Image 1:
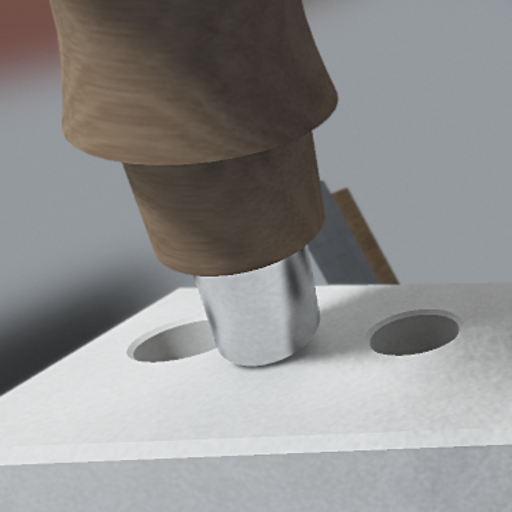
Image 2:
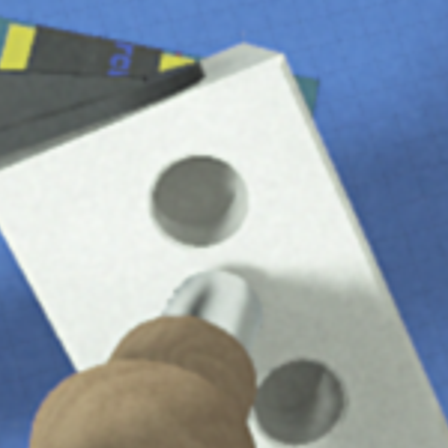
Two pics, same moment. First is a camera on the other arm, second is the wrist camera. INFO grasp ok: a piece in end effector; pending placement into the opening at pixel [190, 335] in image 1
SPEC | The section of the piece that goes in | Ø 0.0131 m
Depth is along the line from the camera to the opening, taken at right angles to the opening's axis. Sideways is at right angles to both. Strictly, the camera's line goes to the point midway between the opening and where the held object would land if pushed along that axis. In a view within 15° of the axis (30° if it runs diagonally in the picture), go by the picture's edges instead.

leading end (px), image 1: [270, 330]
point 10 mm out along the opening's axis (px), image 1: [182, 275]
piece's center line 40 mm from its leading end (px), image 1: [209, 86]
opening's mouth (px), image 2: [201, 202]
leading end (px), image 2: [217, 310]
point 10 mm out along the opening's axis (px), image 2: [206, 213]
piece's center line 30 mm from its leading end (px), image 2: [163, 421]
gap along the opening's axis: 3.0 mm
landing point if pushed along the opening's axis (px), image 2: [215, 305]
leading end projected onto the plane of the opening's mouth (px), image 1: [272, 348]
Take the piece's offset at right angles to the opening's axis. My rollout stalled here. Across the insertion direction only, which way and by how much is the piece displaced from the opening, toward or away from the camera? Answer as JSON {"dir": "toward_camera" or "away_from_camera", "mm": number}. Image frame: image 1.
{"dir": "toward_camera", "mm": 11.6}
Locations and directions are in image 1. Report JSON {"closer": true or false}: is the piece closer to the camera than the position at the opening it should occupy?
{"closer": true}
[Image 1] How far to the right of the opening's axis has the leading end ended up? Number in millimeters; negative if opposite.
9.9
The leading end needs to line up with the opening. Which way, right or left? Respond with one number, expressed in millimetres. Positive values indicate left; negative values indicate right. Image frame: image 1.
9.9
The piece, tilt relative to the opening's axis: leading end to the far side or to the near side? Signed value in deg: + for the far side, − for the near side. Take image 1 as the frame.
20
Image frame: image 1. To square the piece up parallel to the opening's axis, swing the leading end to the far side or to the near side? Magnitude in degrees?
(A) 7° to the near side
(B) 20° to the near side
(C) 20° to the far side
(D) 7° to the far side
B
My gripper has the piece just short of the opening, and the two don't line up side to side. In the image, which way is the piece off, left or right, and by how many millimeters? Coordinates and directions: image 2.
Right, 1.1 mm
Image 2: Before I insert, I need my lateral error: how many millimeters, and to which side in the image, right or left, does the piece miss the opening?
1.1 mm, right
